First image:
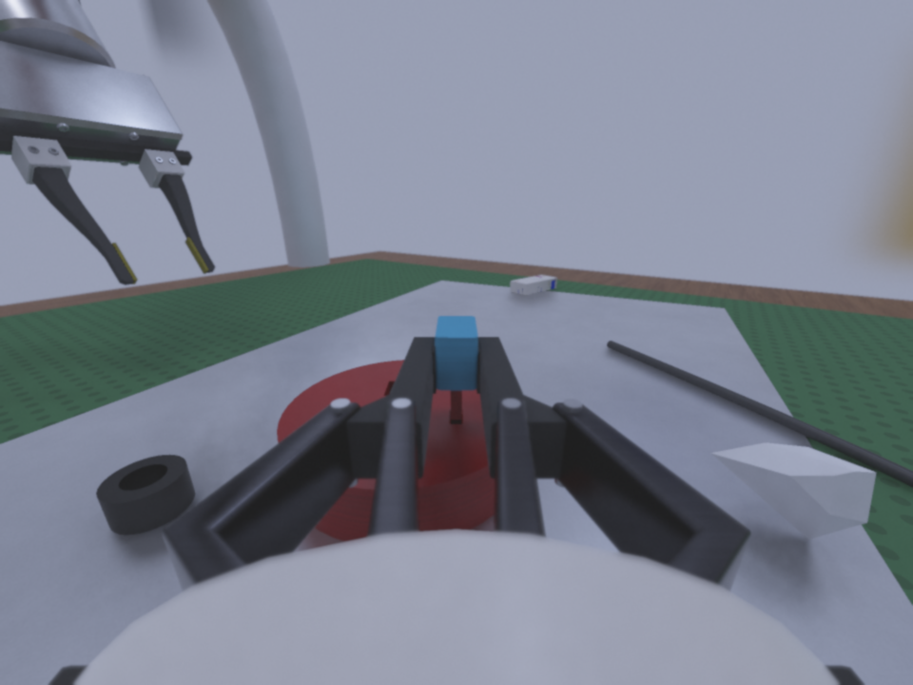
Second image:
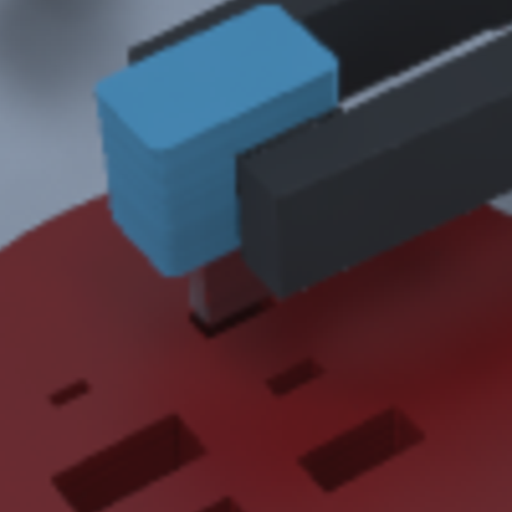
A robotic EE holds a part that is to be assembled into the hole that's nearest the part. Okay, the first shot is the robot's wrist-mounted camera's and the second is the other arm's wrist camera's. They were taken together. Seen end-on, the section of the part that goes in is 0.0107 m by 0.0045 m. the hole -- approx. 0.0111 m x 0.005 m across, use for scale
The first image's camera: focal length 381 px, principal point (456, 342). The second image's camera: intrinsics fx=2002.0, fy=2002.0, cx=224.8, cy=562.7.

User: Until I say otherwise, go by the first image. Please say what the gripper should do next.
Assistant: It's lined up and straight, so slide it straight in.
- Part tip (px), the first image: (456, 413)
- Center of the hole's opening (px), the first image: (456, 416)
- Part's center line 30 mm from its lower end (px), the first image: (456, 344)
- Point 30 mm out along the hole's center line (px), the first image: (456, 348)
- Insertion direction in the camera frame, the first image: [0.00, 0.94, 0.35]
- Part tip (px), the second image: (233, 300)
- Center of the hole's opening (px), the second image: (232, 309)
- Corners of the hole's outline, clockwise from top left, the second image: (187, 316), (257, 280), (277, 302), (207, 338)
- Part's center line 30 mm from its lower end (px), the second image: (219, 125)
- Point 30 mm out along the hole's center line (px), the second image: (218, 137)
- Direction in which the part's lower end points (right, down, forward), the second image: [0.06, 0.60, 0.80]
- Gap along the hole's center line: 1.7 mm
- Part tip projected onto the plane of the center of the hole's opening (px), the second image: (233, 308)
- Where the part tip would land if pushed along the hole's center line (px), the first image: (456, 416)
